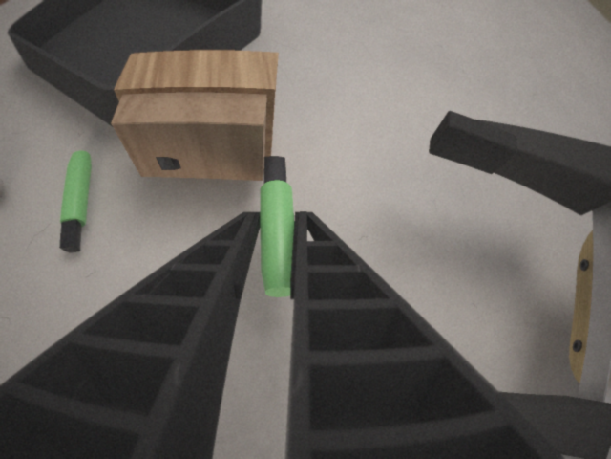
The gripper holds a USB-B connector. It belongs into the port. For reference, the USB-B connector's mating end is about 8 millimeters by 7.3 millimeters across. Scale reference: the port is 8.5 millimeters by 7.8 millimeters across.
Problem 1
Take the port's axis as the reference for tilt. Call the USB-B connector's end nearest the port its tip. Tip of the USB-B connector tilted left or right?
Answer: Left
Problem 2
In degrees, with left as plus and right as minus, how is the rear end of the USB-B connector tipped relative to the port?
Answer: -2.6°
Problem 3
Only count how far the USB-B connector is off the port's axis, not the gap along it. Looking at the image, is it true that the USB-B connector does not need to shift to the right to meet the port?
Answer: Yes
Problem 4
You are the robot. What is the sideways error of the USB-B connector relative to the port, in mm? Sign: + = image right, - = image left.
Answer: +38.5 mm
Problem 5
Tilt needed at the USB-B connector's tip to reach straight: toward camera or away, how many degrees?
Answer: Toward, 6.8°
